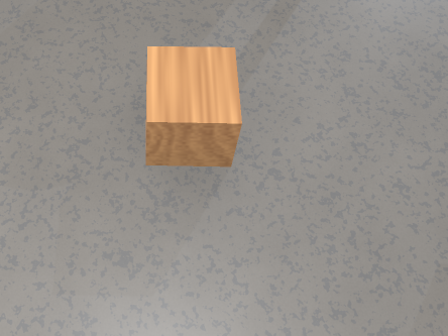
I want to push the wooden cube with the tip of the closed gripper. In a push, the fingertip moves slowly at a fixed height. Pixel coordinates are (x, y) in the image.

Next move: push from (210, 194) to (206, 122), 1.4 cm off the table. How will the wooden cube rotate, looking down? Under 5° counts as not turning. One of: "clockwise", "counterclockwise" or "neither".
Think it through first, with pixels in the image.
In the image, it goes mostly up.
The center of mass is at (189, 107). Projected to the push's height, it's at (189, 112).
The push's line passes right of the center of mass.
Pushing up, right of the center of mass, turns it counterclockwise.
Answer: counterclockwise
